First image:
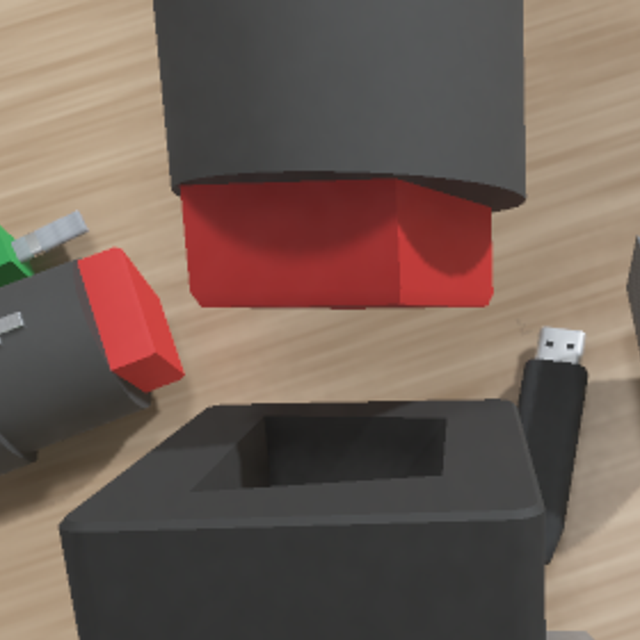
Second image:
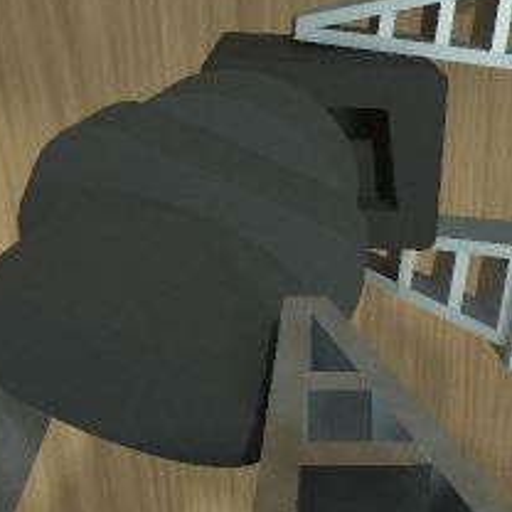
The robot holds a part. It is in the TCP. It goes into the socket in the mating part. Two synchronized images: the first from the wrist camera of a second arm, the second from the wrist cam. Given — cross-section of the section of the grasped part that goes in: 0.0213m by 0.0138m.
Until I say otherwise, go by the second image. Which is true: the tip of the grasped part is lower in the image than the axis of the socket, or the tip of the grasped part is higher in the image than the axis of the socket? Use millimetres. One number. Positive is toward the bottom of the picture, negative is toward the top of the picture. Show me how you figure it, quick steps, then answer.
Leading end at (255, 158), socket at (321, 158)
Gap along the axis ≈ 8.2 mm
Pushed straight in, it lands at (256, 145)
Its miss has a component of 13.7 px toward the top of the picture
Scale that way ≈ 7.34 px/mm
Offset = 13.7 / 7.34 = 1.9 mm
Answer: -1.9
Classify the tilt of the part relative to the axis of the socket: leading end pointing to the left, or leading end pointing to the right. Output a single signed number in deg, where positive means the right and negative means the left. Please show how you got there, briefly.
Leading end at (255, 158)
50 mm back along its center line: (171, 282)
If it were straight, that would be at (236, 285)
The difference has a component of 65.0 px to the left
At about 12.56 px/mm, that's 65.0 / 12.56 = 5.2 mm
Its rear end leans asin(5.2 / 50) = 6° that way, so its leading end points to the right
Answer: +6
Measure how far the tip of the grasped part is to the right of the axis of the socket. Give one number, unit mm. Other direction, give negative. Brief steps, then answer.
Leading end at (255, 158), socket at (321, 158)
Gap along the axis ≈ 8.2 mm
Pushed straight in, it lands at (256, 145)
Its miss has a component of 64.7 px to the left
Scale that way ≈ 7.47 px/mm
Offset = 64.7 / 7.47 = 8.7 mm
Answer: -8.7
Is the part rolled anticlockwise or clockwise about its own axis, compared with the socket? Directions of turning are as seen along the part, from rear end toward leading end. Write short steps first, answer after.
Across its leading end, its midline runs from (182, 125) to (326, 190)
Matched to the socket, that would run from (177, 153) to (333, 162)
So it's rolled about 22° clockwise
Answer: clockwise
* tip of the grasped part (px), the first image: (364, 307)
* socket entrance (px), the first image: (339, 445)
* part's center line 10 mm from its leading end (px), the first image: (356, 161)
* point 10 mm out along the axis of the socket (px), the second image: (324, 174)
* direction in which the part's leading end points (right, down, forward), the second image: [0.03, -0.28, 0.96]
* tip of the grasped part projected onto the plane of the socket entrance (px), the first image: (372, 418)
